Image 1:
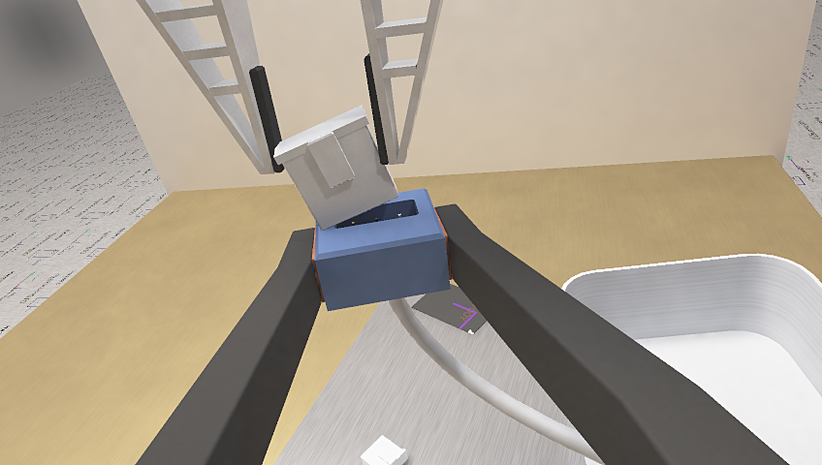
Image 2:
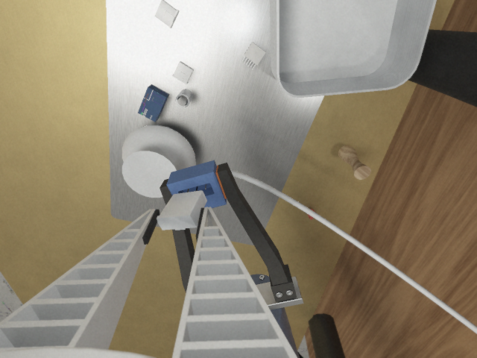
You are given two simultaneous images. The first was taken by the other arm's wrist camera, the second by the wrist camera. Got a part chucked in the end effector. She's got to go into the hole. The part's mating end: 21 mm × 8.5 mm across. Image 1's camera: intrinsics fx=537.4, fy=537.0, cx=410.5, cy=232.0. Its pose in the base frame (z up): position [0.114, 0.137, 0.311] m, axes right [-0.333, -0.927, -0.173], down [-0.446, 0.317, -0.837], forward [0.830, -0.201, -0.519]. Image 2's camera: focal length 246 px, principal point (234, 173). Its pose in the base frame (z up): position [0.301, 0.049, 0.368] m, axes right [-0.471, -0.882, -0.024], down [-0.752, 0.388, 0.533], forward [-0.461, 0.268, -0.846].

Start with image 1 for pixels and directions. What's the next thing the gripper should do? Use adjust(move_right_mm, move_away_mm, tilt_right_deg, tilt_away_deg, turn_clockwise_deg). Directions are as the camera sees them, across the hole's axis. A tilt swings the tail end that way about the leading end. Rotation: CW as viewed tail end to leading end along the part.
adjust(3.8, 0.4, 15, -1, 2)
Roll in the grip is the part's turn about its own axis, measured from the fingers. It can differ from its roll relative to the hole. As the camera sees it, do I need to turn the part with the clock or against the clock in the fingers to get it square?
with
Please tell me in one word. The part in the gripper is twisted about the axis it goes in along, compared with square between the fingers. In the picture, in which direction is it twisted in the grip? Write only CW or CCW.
CCW
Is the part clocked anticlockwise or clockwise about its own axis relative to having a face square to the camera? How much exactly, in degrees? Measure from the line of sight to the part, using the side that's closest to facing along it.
7° clockwise
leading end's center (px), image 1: (358, 206)
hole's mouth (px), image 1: (375, 213)
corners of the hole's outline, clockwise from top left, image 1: (333, 212), (414, 198), (419, 214), (334, 229)
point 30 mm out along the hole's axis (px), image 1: (355, 97)
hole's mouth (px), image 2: (196, 192)
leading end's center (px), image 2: (190, 197)
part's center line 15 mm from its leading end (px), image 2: (180, 214)
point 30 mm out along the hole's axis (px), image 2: (190, 226)
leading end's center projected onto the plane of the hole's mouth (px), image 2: (190, 194)
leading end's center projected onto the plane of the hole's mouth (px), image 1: (360, 216)
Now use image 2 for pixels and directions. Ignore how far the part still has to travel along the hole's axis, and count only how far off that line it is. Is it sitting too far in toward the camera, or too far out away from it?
Too far out away from it
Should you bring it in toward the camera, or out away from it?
In toward the camera
